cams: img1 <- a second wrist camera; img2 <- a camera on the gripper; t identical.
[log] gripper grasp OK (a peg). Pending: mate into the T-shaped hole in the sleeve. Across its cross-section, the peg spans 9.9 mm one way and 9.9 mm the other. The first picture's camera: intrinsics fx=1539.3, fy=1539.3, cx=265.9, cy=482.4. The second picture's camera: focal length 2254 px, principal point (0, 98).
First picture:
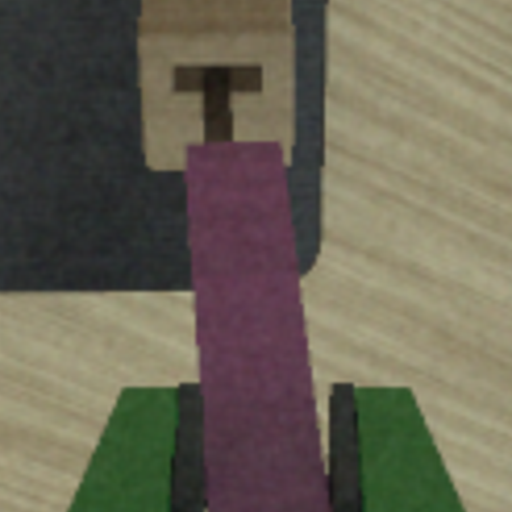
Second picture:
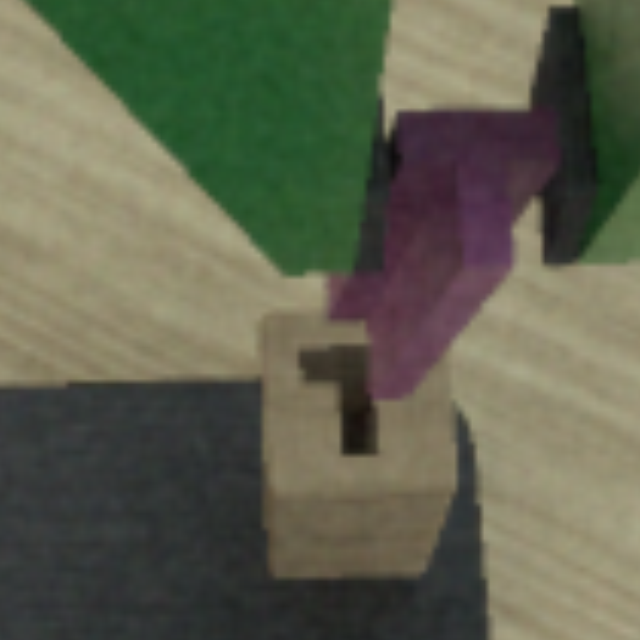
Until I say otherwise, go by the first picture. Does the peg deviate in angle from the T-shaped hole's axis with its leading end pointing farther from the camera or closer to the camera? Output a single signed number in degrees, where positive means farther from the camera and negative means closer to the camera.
-5.2
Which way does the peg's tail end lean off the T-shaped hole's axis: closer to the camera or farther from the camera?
Farther
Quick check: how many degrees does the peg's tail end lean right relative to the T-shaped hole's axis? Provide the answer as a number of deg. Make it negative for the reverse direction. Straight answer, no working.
3.5
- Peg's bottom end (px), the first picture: (233, 181)
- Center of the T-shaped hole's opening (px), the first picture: (217, 105)
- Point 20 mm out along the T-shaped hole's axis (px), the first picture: (215, 203)
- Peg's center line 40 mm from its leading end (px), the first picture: (260, 465)
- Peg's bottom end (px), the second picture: (386, 339)
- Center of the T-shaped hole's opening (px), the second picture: (357, 399)
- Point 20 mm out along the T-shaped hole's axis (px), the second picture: (365, 341)
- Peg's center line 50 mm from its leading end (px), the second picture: (474, 201)
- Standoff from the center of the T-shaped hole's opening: 17.2 mm
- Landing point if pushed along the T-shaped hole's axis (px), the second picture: (377, 389)
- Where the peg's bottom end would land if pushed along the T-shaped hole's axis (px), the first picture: (233, 98)
